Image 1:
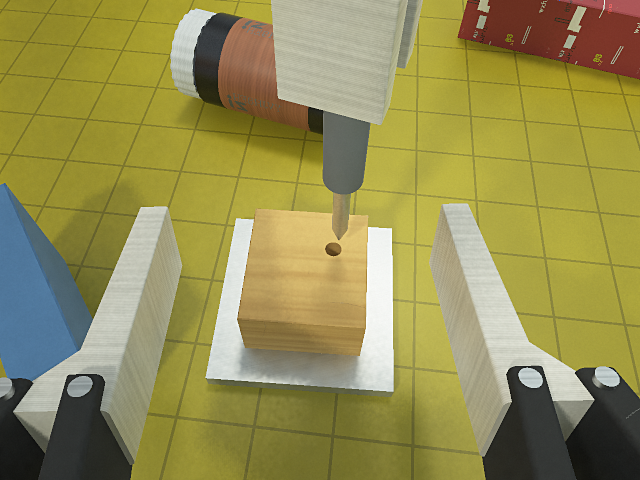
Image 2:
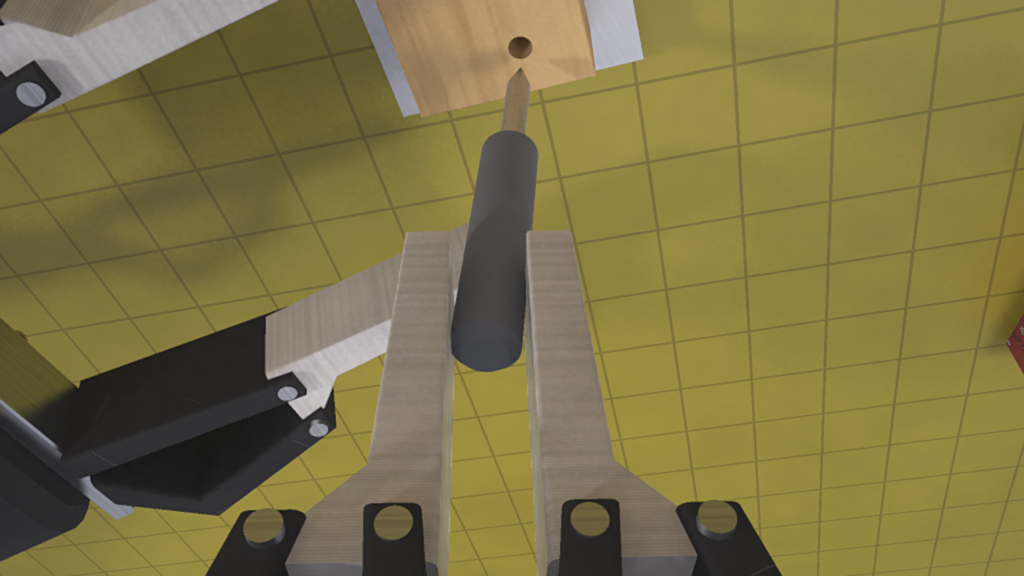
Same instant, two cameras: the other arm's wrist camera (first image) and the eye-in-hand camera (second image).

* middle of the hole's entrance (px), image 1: (333,249)
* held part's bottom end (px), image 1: (339,239)
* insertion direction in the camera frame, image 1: [-0.02, 0.55, 0.84]
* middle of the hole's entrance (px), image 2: (520,47)
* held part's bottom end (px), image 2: (520,69)
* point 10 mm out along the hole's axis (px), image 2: (520,67)
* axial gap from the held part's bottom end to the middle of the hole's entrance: 7 mm
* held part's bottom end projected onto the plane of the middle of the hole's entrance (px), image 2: (520,54)
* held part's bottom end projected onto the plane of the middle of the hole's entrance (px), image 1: (338,250)
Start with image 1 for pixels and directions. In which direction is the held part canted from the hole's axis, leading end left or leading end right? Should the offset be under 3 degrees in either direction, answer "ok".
ok
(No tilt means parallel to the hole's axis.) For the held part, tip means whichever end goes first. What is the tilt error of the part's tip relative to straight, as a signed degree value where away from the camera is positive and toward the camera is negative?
+3°
